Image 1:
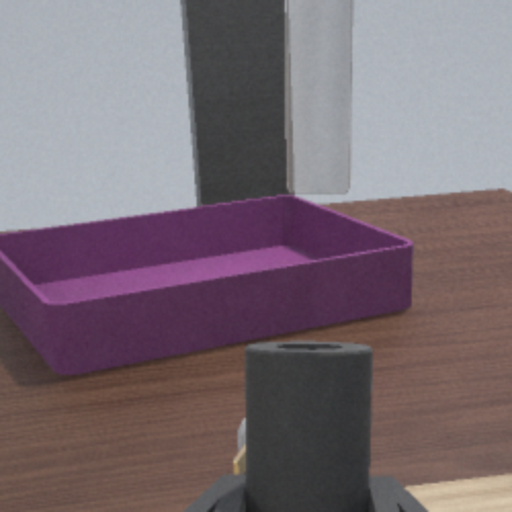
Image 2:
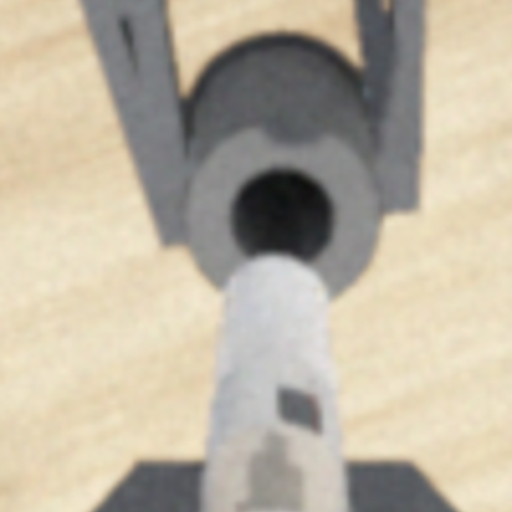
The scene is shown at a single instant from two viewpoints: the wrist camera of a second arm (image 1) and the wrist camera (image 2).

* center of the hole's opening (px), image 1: (309, 346)
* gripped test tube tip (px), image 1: (318, 192)
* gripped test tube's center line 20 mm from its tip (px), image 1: (319, 36)
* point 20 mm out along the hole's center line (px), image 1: (310, 202)
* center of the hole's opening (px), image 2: (282, 219)
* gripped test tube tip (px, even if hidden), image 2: (274, 307)
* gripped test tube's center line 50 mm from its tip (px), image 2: (274, 463)
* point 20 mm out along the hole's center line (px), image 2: (283, 278)
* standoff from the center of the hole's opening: 21.4 mm
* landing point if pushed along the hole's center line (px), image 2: (273, 242)
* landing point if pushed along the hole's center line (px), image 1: (316, 345)

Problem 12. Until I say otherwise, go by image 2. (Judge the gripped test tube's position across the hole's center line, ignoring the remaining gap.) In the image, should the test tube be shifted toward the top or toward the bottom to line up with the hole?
Toward the top

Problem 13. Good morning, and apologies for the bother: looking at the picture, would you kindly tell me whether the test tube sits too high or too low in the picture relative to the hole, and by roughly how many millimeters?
Too low, by 2.2 mm

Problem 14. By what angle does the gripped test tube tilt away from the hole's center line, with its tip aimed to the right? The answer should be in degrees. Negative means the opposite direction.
+0.1

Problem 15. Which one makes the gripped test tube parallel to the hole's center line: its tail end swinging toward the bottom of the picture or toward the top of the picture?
down

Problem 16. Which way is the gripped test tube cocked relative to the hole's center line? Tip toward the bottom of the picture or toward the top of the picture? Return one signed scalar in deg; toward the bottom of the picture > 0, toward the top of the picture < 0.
+4.8
